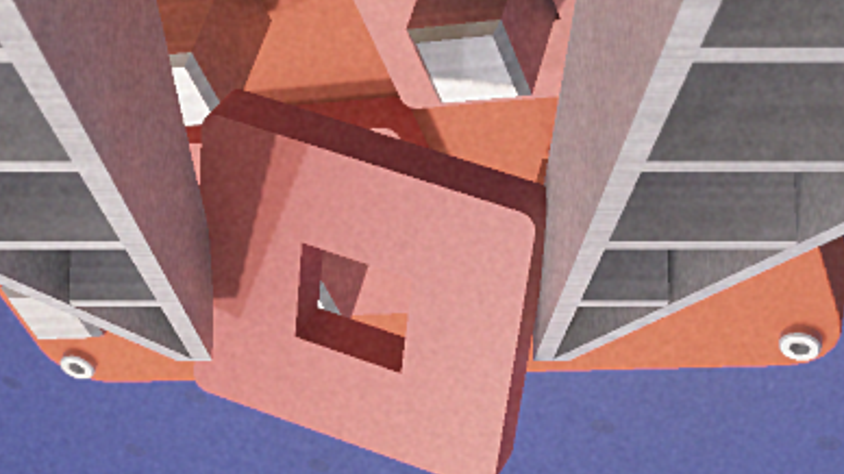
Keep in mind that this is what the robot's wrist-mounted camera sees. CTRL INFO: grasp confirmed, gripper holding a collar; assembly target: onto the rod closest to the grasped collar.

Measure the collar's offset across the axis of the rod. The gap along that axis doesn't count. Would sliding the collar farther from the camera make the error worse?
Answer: Yes
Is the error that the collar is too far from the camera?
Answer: Yes
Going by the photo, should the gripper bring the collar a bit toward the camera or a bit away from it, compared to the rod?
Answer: A bit toward the camera, 4.8 mm.
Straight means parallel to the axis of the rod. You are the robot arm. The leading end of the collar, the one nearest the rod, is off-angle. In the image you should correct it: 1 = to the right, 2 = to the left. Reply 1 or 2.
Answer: 2
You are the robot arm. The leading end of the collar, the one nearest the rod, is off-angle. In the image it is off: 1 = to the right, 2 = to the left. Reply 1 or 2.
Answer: 1
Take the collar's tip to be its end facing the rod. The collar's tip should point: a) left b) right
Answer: a
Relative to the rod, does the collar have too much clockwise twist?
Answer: Yes.
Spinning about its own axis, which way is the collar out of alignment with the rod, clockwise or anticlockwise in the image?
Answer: It's out clockwise.
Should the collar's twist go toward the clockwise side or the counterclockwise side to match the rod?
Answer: counterclockwise
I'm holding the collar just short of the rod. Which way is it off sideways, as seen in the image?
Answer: Left.
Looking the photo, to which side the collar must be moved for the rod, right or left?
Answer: Right
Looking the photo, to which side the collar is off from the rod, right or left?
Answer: Left
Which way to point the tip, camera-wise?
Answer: Toward the camera.
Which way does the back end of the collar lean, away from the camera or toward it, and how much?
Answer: Toward the camera, 14 degrees.
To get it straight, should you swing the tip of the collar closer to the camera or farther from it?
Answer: closer
